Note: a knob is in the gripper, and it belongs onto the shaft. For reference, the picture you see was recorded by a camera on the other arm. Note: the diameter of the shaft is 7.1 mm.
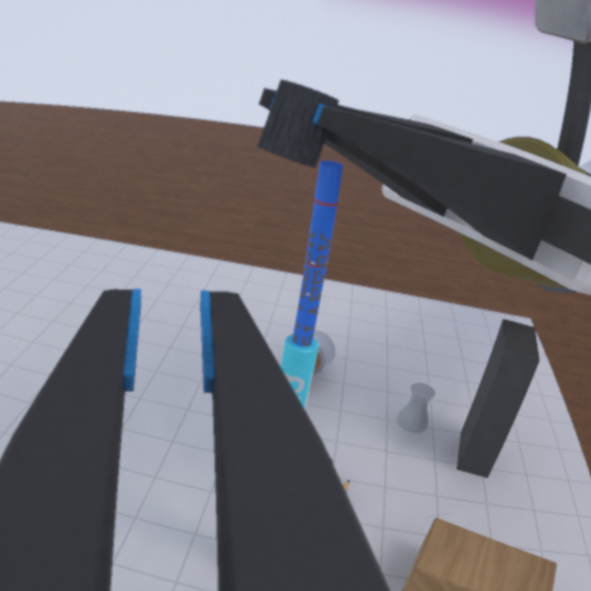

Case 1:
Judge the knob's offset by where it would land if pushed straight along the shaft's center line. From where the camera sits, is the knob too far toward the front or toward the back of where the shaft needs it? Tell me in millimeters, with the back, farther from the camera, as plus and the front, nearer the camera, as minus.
-10.5 mm

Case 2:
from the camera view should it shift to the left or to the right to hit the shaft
to the right

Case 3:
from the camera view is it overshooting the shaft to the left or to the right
to the left

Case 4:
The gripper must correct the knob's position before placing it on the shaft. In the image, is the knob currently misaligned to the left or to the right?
To the left

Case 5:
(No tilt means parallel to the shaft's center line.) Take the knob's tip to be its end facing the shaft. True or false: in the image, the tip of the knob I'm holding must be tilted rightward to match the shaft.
True

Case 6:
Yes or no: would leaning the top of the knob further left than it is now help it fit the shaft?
yes

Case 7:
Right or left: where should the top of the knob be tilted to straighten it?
left

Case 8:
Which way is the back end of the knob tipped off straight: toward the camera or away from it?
The back end is tipped away from the camera.

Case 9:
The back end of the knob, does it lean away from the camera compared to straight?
Yes
